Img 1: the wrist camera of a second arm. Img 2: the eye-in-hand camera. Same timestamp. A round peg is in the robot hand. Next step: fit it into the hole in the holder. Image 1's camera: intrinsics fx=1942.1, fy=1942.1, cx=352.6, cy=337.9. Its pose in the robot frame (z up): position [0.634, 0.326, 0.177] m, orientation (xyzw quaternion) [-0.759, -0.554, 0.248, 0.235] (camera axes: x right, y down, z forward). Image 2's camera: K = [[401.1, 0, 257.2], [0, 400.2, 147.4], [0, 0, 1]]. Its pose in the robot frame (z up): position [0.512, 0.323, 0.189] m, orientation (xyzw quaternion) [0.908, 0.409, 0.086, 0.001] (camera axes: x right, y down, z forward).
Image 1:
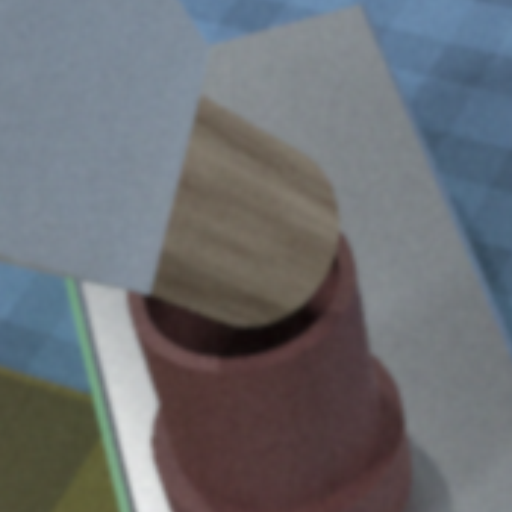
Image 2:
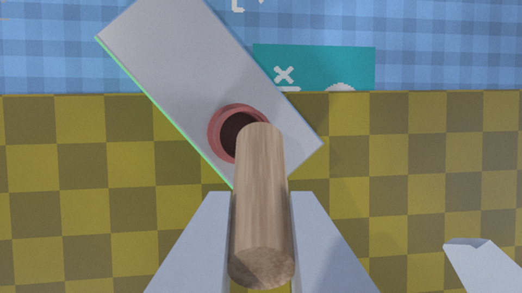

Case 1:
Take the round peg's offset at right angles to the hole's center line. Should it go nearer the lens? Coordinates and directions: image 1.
No
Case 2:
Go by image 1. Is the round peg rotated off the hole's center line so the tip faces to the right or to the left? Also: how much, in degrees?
25° right
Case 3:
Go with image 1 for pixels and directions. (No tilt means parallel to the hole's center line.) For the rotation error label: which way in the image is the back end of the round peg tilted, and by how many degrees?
Left, 25°
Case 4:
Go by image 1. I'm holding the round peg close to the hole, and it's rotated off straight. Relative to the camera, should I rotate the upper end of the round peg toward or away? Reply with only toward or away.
away
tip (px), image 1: (255, 234)
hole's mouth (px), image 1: (240, 280)
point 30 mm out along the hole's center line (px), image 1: (172, 2)
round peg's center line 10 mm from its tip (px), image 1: (189, 202)
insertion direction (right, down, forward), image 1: [0.12, 0.63, 0.77]
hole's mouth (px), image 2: (244, 135)
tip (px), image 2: (260, 141)
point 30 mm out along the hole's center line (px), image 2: (259, 140)
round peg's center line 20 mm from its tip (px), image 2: (260, 184)
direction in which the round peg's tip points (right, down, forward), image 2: [0.00, -0.58, 0.81]
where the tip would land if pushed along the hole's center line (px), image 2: (255, 140)
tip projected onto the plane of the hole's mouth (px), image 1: (272, 305)
